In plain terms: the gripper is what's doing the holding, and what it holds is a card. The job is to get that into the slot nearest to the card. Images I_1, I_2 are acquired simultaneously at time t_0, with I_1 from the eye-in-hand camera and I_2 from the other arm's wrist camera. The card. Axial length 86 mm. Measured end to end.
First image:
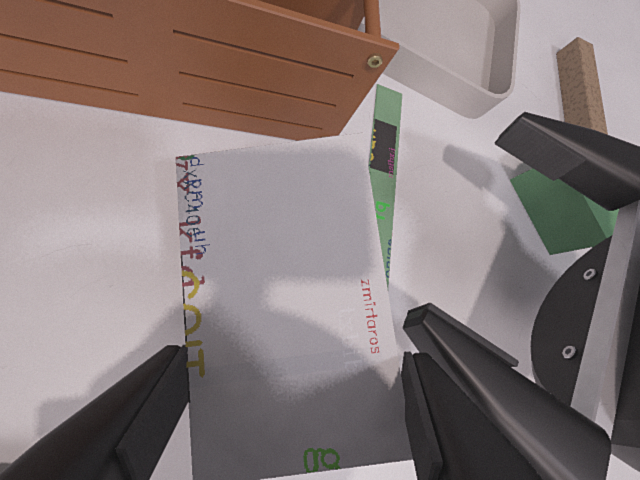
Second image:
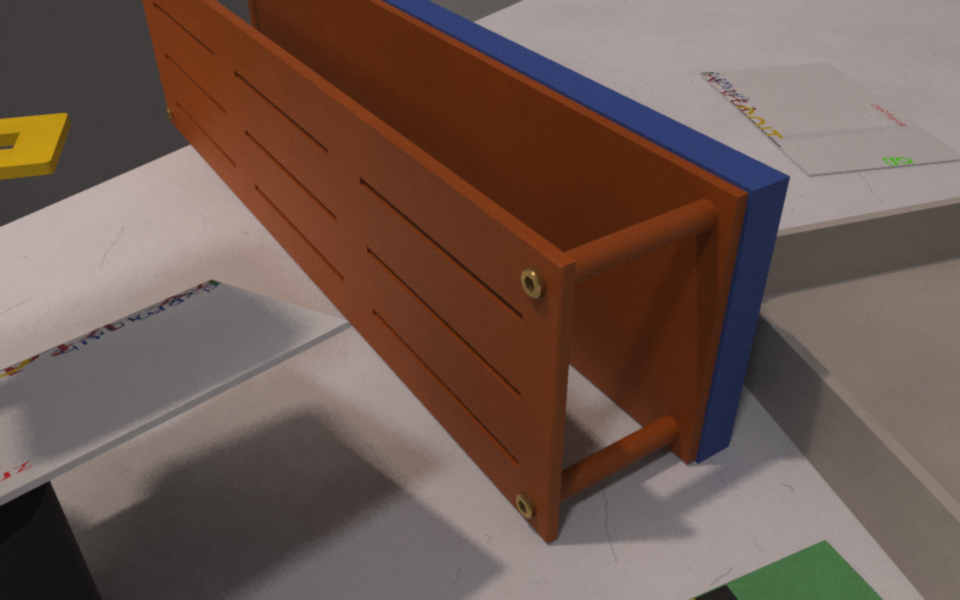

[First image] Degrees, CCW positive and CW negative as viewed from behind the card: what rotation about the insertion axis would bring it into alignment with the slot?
-21°

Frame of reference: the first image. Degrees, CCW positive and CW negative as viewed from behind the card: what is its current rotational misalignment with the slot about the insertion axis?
21°

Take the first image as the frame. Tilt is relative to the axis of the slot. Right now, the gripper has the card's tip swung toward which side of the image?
Left

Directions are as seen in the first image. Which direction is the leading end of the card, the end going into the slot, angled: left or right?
left

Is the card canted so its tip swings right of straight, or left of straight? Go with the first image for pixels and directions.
Left

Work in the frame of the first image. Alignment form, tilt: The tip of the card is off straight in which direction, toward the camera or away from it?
The tip is off straight by 3° toward the camera.

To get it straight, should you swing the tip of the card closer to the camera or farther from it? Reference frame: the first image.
farther

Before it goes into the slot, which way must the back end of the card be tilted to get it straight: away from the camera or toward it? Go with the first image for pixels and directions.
The back end must be tilted 3° toward the camera.
